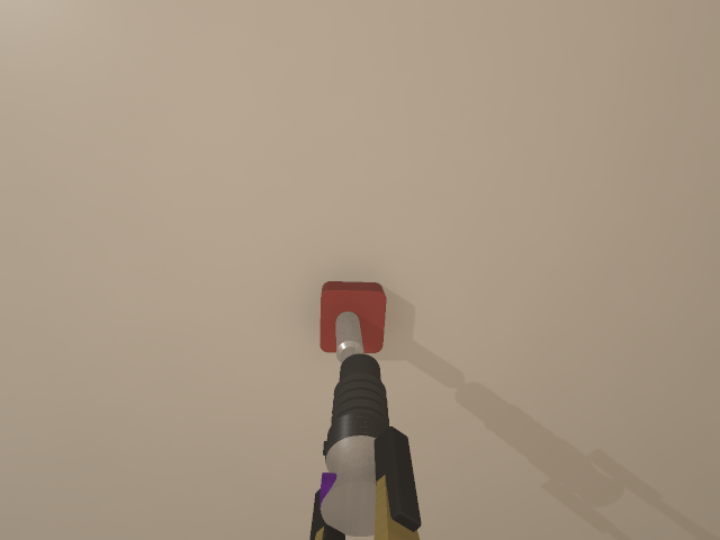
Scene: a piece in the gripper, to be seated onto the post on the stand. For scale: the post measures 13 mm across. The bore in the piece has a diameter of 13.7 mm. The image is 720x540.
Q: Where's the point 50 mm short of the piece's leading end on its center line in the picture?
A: (360, 461)
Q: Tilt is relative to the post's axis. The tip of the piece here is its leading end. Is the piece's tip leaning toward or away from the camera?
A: It's leaning toward the camera.
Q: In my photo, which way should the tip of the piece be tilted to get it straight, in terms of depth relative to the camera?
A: Away from the camera
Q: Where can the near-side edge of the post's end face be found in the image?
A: (349, 346)
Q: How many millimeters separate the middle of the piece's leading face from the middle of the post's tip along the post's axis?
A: 3.4 mm
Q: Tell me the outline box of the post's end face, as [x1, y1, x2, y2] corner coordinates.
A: [340, 346, 359, 363]
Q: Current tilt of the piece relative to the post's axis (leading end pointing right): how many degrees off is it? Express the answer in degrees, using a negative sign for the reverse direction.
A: +4
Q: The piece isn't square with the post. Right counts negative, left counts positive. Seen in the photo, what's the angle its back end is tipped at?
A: 4°
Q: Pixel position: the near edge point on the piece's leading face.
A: (358, 353)
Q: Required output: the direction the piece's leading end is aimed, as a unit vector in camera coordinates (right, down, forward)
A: [0.00, -0.36, 0.93]
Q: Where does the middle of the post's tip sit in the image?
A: (350, 355)
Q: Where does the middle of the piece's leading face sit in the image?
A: (360, 370)
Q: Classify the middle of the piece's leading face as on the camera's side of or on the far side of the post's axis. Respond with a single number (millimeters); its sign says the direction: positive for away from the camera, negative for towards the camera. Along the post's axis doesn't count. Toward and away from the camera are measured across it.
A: +6.3
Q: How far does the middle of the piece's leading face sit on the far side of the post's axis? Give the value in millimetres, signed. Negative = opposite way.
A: +6.3
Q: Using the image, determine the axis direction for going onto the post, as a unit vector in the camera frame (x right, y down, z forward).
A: [-0.07, -0.28, 0.96]
